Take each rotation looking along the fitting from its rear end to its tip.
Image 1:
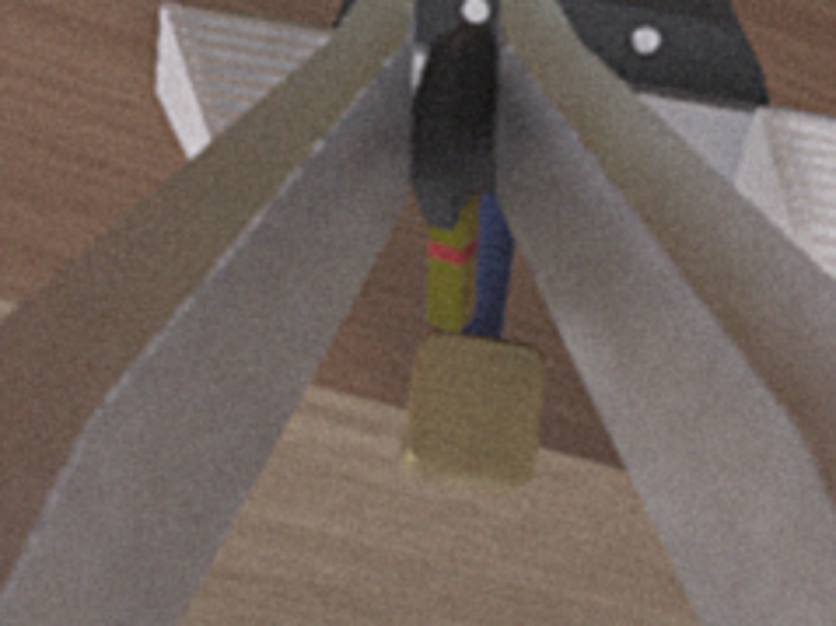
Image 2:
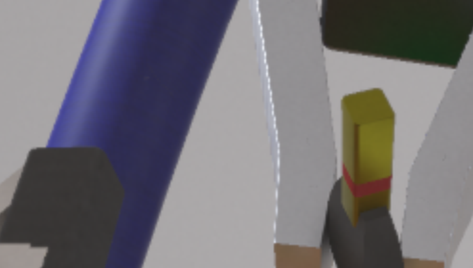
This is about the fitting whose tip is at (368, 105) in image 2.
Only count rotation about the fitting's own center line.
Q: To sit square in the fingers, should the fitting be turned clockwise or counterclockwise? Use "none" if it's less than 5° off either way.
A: Counterclockwise

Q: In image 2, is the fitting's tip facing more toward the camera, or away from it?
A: Toward

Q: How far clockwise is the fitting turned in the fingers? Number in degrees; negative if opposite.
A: 28
